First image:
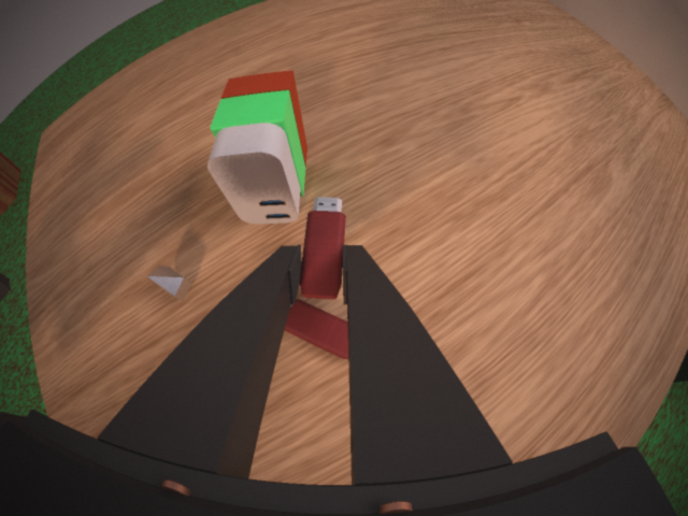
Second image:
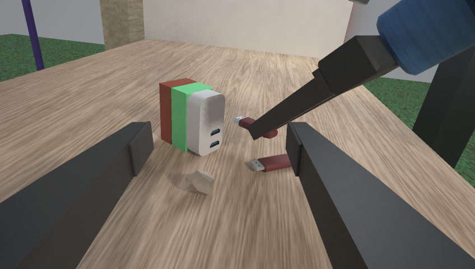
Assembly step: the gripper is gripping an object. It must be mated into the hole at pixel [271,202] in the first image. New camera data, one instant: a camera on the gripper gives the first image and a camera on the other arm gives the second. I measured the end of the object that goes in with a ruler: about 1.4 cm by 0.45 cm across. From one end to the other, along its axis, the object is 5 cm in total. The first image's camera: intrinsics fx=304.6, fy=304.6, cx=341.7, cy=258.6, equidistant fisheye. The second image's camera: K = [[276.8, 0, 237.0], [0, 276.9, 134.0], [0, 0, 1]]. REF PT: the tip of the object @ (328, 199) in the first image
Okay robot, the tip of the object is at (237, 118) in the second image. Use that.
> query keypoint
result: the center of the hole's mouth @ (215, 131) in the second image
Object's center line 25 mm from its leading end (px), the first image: (323, 244)
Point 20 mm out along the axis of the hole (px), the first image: (268, 235)
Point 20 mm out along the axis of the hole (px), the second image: (229, 138)
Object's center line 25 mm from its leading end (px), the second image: (254, 126)
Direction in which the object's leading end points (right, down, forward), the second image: [-0.73, -0.36, 0.58]
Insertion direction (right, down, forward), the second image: [-0.78, -0.34, 0.53]
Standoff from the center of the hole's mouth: 4.6 mm
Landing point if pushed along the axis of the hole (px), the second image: (234, 117)
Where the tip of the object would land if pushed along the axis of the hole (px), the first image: (328, 191)
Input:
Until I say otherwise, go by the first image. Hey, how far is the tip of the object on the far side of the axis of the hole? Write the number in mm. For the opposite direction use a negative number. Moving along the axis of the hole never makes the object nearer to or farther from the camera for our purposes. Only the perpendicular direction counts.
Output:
-14.6
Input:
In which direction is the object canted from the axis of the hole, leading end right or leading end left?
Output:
Right
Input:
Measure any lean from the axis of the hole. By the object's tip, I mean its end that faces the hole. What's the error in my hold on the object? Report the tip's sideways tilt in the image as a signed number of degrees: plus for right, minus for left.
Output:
4°
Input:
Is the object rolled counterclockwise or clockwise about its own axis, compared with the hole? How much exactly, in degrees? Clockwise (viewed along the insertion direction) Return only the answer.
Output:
2° clockwise
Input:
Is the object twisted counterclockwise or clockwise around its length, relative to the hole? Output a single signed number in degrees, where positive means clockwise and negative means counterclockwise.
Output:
2
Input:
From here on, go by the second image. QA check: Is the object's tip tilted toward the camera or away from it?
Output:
The tip is tilted 3° away from the camera.
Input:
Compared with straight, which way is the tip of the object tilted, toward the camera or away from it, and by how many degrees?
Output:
Away from the camera, 3°
